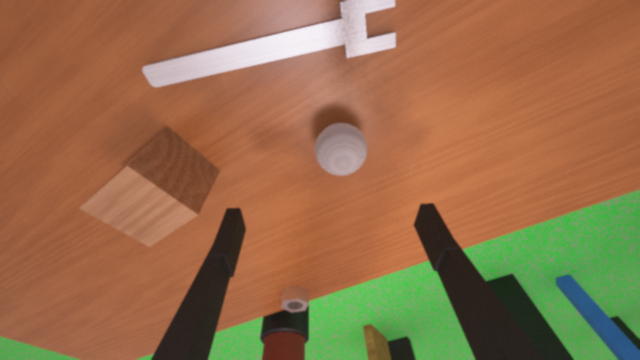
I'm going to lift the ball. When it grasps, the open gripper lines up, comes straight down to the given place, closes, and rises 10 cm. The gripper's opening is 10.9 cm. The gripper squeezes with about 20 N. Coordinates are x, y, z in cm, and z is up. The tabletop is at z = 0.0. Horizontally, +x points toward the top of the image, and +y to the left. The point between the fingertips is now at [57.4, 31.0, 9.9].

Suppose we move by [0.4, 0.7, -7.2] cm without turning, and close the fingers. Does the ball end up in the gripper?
Yes

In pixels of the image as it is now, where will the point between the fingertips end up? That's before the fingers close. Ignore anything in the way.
[317, 152]

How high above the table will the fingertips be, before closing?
2.7 cm
